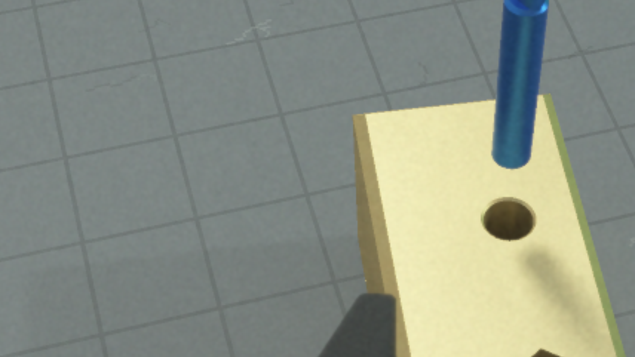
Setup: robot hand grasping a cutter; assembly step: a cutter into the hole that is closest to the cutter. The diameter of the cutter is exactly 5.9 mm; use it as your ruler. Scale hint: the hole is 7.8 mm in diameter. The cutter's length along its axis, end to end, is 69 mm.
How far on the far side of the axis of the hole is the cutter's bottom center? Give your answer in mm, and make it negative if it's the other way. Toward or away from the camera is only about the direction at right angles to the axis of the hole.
0.3
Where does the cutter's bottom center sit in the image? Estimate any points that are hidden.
[510, 156]
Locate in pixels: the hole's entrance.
[508, 218]
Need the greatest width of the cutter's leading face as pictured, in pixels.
32 px
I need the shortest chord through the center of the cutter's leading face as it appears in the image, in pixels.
24 px
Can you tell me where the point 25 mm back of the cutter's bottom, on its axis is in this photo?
[523, 31]
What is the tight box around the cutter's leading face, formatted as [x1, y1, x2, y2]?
[495, 144, 526, 168]
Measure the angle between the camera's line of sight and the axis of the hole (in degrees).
38°
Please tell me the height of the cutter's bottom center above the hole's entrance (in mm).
14.3 mm
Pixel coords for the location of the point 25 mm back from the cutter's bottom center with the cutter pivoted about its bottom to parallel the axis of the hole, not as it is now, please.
[523, 31]
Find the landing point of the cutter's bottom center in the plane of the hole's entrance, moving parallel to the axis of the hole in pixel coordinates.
[504, 216]
